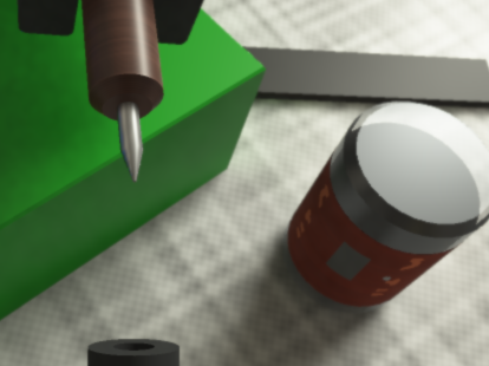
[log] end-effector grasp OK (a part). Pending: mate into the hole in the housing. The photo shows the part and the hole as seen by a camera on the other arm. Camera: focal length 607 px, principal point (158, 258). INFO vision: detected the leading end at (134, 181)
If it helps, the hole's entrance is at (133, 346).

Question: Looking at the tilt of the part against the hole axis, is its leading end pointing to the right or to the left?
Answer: Right

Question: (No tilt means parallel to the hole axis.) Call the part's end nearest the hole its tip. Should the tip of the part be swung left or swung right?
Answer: It should be swung left.

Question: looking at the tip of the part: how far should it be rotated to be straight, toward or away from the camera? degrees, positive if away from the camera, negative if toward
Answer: +21°

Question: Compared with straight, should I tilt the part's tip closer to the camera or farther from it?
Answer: Farther from the camera.
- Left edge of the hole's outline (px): (113, 346)
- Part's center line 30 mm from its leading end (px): (118, 17)
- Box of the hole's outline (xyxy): [113, 342, 154, 350]
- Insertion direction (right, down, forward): [-0.01, 1.00, 0.04]
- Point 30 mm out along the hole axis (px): (135, 146)
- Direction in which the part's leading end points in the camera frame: [0.10, 0.94, -0.32]
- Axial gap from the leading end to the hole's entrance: 25 mm
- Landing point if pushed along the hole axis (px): (133, 346)
